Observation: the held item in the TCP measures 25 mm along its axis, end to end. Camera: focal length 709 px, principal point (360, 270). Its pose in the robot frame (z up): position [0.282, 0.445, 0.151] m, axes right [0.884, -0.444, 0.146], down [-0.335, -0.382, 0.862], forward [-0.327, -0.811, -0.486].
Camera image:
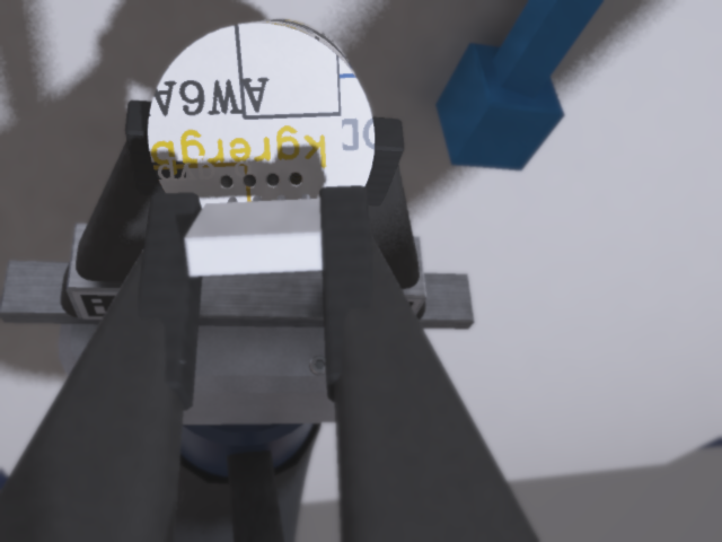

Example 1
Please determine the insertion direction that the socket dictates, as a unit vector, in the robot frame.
[-0.24, -0.61, -0.76]

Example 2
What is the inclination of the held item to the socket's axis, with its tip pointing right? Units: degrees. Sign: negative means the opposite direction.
0.0

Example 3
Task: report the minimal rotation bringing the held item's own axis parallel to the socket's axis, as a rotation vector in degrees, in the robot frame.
[0, 0, 0]

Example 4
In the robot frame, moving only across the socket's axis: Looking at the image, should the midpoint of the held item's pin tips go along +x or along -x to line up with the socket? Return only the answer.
-x

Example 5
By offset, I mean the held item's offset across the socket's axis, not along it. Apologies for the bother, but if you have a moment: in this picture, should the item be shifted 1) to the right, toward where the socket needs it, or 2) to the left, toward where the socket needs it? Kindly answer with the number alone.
2

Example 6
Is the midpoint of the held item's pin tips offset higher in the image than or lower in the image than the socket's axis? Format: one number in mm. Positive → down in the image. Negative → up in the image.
1.4

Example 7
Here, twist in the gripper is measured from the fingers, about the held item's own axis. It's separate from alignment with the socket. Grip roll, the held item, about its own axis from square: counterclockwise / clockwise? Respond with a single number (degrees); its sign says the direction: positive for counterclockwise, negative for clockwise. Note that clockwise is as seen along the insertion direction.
0.0

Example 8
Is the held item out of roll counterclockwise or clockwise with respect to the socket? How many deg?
0.0°
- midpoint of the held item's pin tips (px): (269, 200)
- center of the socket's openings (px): (261, 180)
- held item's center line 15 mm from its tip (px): (260, 230)
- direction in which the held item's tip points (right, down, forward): [-0.05, -0.35, 0.94]

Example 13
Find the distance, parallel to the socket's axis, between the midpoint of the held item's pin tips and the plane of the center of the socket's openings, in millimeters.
Can't tell exactly when looking along the axis: probably 0 to 9 mm. A side view would help.
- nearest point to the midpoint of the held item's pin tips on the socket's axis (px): (257, 190)
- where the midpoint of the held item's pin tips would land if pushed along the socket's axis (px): (272, 189)
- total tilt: 0.0°
